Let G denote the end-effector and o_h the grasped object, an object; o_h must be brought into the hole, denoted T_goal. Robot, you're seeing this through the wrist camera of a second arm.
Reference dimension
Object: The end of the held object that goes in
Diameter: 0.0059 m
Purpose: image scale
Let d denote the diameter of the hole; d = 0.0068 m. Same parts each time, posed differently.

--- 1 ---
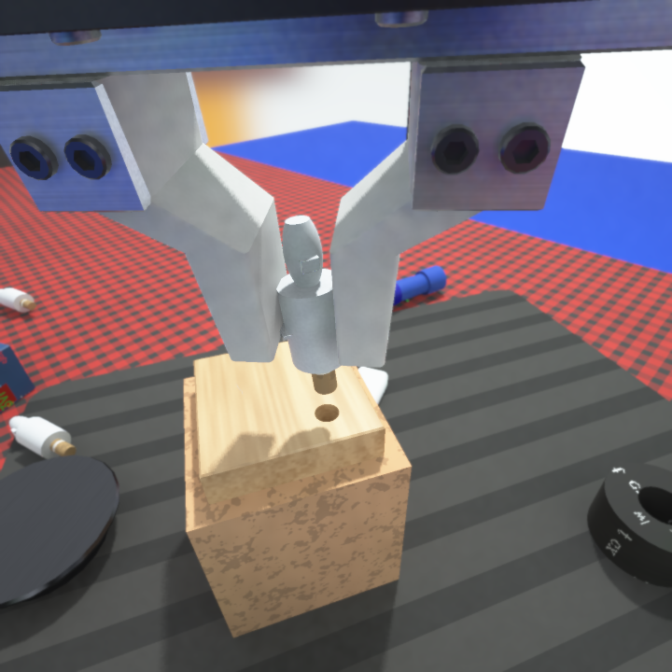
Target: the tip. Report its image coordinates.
[325, 387]
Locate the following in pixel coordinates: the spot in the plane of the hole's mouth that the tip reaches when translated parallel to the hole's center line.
[327, 418]

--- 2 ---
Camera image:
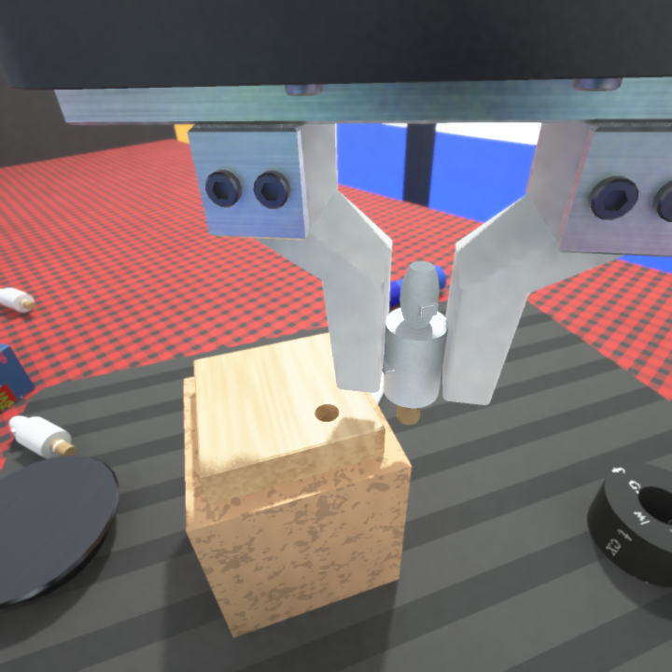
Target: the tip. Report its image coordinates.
[407, 416]
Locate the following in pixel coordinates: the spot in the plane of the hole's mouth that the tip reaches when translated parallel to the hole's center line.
[407, 421]

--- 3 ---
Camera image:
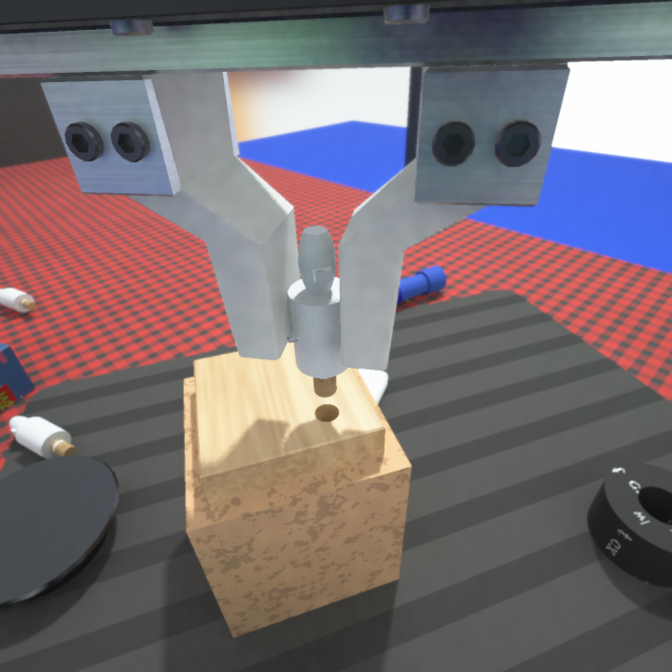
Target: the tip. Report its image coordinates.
[325, 389]
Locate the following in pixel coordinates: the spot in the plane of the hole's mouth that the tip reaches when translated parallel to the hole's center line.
[326, 412]

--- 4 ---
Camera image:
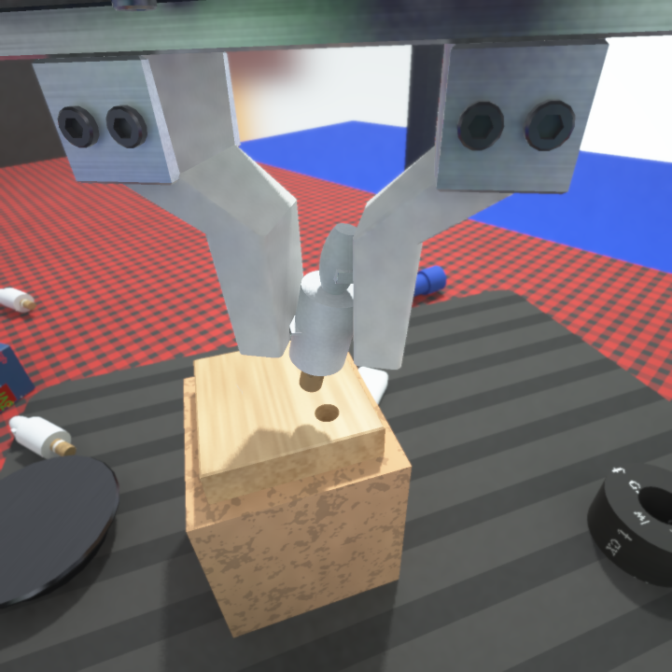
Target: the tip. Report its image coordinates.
[310, 384]
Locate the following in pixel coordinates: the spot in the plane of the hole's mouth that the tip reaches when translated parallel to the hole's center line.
[313, 415]

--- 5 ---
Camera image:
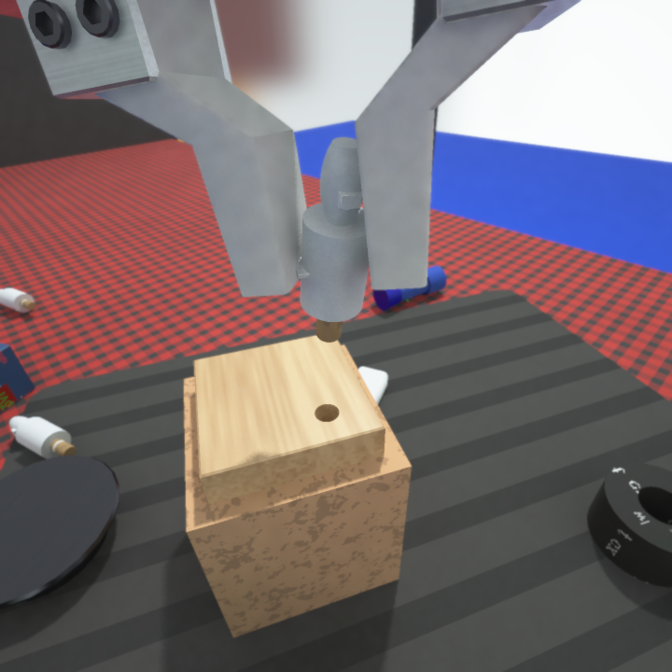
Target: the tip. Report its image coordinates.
[328, 333]
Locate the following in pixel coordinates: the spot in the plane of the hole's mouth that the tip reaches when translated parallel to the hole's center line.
[332, 413]

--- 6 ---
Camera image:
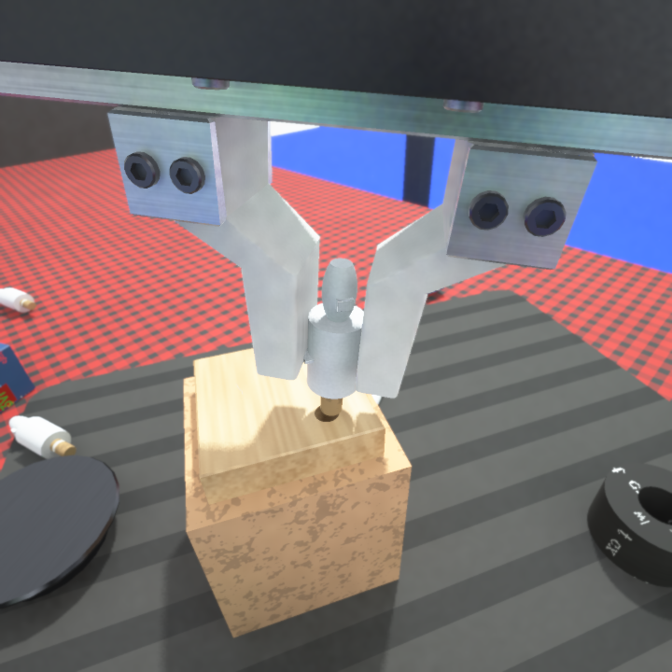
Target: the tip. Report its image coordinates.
[331, 408]
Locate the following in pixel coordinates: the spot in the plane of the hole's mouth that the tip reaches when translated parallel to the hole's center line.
[331, 410]

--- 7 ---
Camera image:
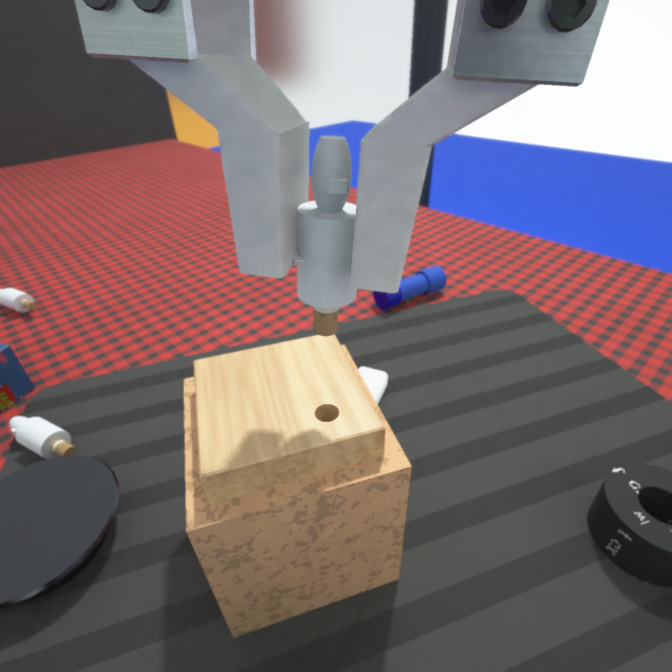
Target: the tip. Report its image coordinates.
[325, 330]
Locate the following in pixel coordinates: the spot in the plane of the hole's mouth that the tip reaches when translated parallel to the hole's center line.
[329, 401]

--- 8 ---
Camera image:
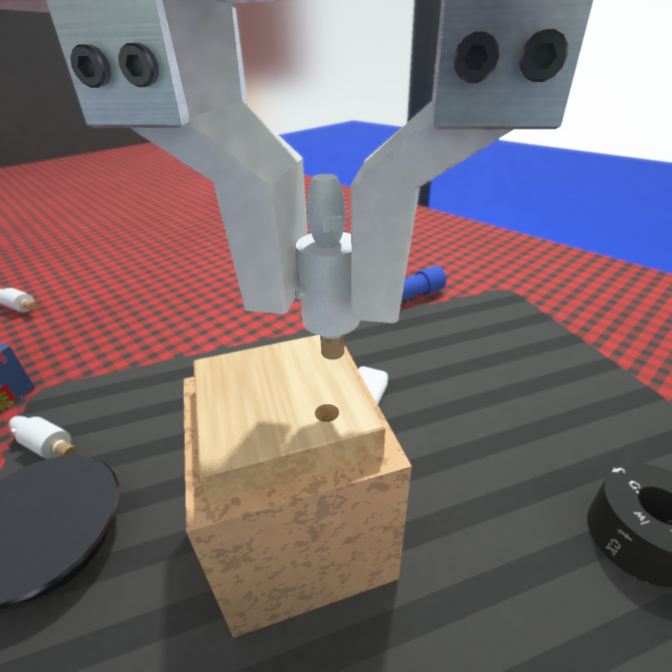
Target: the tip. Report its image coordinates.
[332, 352]
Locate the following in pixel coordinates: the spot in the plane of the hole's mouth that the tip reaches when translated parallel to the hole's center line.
[335, 402]
